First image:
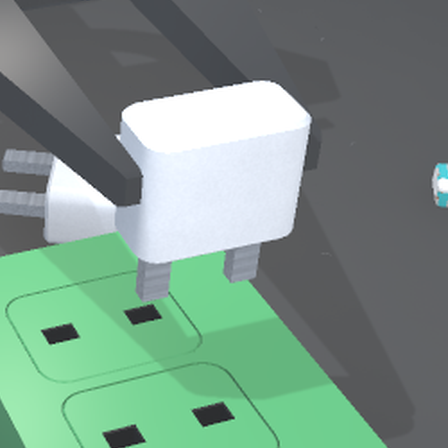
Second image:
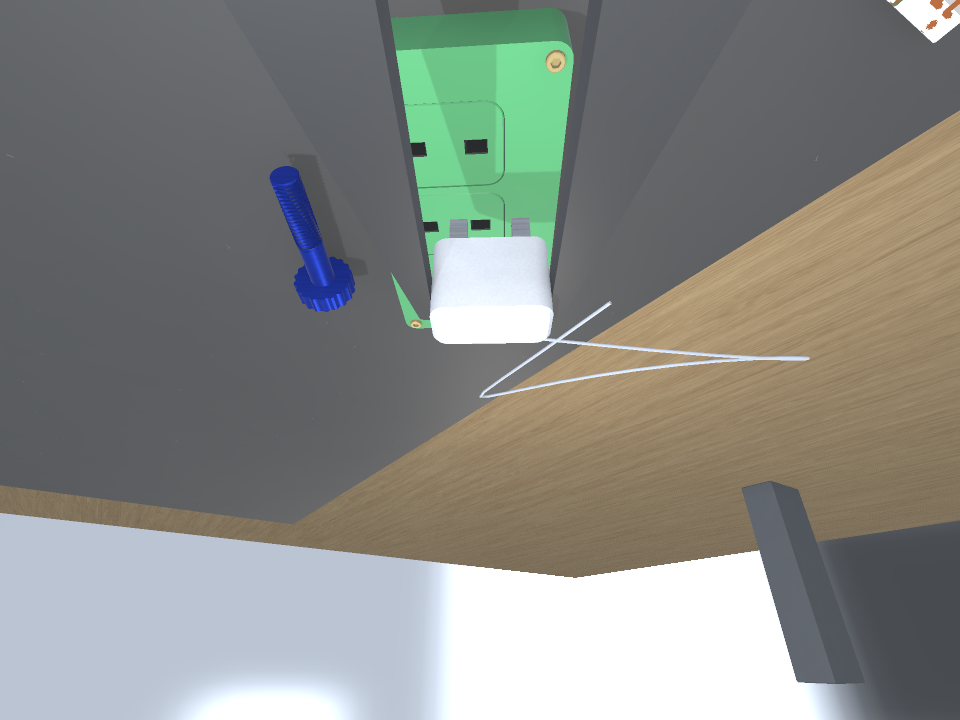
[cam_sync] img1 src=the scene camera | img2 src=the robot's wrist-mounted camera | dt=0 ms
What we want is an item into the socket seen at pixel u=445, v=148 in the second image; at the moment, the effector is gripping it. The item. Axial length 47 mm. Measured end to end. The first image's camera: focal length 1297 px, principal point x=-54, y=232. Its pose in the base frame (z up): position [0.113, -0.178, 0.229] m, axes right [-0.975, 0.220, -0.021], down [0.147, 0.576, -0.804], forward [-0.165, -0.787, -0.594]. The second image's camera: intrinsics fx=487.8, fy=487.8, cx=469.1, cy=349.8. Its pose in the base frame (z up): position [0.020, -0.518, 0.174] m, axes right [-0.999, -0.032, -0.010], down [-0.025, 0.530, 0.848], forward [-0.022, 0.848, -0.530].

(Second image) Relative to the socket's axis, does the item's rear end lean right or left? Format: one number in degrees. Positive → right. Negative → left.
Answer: 0.0

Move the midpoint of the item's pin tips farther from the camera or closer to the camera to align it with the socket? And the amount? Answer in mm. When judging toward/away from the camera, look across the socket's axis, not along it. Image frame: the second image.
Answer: closer, 15.2 mm

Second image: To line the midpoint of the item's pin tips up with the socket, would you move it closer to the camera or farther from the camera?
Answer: closer

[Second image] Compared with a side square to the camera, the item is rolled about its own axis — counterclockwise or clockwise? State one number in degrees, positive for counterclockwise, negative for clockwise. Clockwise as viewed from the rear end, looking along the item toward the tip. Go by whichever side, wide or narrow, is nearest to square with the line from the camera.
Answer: -0.3
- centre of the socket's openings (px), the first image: x=102, y=324
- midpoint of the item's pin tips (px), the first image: x=195, y=286
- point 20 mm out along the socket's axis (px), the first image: x=106, y=259
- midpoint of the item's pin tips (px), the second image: x=489, y=221
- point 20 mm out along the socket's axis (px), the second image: x=443, y=186
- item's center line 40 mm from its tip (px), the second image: x=491, y=310
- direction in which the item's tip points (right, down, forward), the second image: [0.01, -0.85, 0.53]
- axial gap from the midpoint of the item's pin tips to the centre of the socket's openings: 20.3 mm
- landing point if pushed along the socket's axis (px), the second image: x=488, y=184
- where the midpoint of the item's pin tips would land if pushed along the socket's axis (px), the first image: x=187, y=352

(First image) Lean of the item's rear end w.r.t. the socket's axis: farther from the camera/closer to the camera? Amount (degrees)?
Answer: 0.0 degrees

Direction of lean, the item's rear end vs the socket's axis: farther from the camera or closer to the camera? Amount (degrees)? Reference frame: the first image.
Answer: 0.0 degrees

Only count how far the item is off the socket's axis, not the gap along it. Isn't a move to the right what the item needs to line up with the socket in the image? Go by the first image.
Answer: No

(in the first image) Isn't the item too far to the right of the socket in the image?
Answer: Yes

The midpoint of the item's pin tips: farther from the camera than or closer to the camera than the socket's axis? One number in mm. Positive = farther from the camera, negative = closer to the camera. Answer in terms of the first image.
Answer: -7.2
